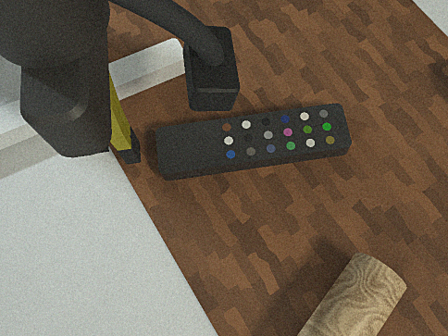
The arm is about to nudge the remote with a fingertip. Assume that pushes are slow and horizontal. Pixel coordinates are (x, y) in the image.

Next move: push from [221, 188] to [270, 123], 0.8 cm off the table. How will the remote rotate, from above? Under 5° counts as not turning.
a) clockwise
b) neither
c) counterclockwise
b

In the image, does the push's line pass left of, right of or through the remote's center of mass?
Through it

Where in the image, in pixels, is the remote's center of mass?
[253, 141]
